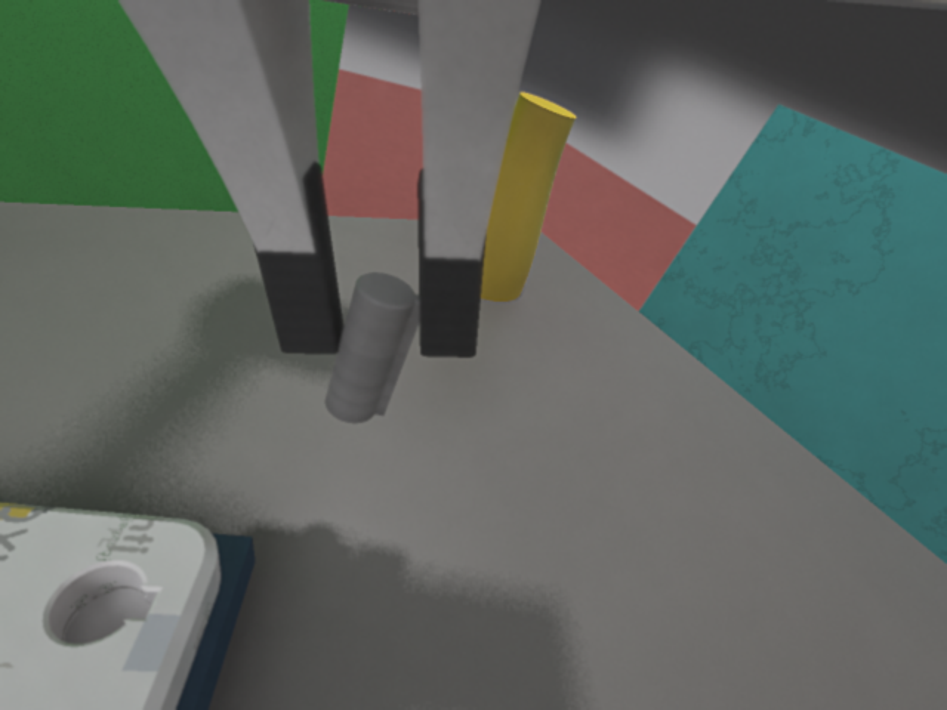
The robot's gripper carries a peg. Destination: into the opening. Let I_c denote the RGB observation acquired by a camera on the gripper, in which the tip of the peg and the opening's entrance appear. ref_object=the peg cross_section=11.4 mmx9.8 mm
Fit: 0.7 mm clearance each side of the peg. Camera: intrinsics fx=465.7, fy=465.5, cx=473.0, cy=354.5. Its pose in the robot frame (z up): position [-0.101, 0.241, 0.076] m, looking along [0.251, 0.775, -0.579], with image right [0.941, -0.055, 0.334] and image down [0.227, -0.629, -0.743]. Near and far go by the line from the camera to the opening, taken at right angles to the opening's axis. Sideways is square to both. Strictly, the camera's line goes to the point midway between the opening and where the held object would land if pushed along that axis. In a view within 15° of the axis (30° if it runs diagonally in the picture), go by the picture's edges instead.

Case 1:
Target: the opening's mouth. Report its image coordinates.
[97, 600]
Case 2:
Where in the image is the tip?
[350, 405]
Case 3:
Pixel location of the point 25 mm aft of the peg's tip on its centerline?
[383, 300]
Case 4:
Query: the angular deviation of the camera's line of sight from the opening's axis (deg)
29°
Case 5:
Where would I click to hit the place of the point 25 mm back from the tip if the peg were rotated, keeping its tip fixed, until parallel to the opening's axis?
[367, 297]
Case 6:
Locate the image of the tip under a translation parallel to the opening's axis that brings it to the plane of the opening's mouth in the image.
[342, 458]
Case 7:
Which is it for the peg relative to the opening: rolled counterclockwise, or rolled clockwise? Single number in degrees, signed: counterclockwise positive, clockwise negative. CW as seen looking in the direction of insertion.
-1
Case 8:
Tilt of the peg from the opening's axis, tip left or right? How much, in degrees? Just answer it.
Left, 6°
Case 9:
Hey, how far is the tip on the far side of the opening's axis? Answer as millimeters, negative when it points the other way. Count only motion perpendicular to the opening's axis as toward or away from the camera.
+18.9
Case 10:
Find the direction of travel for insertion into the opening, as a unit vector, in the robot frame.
[0.07, 0.00, -1.00]
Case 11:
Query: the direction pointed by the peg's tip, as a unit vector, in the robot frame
[-0.03, -0.01, -1.00]
